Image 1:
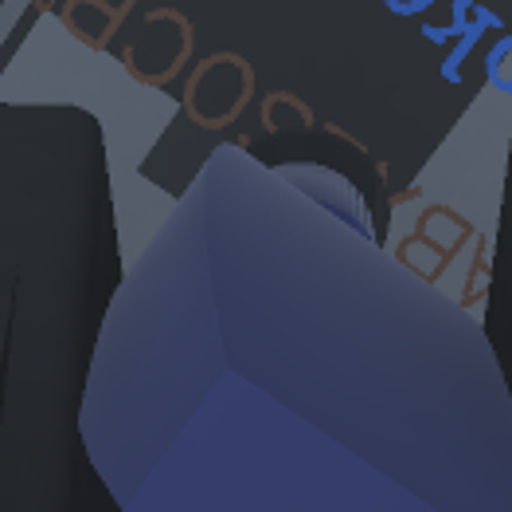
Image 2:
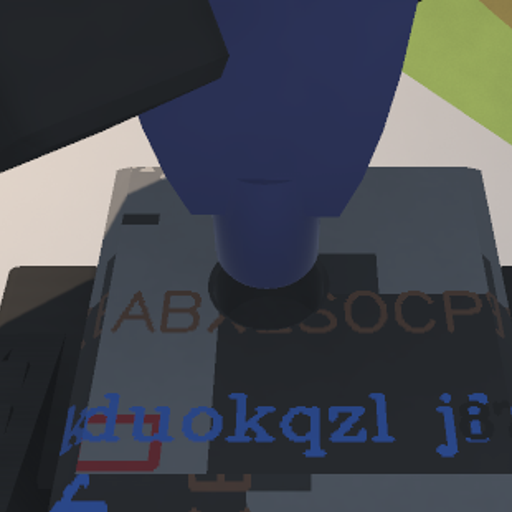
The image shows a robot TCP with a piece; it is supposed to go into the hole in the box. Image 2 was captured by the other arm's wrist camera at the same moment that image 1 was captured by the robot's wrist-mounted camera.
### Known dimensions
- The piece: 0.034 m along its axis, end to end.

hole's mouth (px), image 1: [301, 215]
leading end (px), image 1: [299, 234]
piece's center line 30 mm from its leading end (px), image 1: [306, 477]
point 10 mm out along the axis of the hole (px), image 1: [301, 280]
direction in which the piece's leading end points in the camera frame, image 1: [-0.01, -0.29, 0.96]
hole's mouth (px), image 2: [268, 283]
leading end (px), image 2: [267, 251]
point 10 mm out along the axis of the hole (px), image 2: [262, 153]
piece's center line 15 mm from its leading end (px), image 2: [263, 16]
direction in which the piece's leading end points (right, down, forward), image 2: [-0.02, 0.52, 0.85]
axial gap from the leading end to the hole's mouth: 2.7 mm
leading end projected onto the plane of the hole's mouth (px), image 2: [268, 281]
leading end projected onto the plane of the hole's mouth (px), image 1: [299, 218]

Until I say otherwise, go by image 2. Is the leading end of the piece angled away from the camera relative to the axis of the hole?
yes

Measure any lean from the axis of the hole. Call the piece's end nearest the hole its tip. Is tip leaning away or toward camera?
away

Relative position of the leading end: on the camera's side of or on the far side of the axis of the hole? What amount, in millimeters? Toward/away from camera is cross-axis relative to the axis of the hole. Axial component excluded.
far side, 0.1 mm
